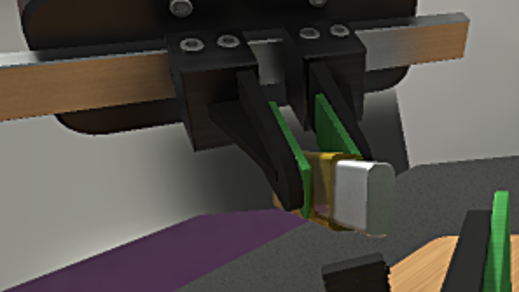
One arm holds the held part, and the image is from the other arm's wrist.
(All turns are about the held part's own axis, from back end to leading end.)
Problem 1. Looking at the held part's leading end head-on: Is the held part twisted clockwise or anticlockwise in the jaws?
Clockwise
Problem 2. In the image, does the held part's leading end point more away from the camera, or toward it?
Toward
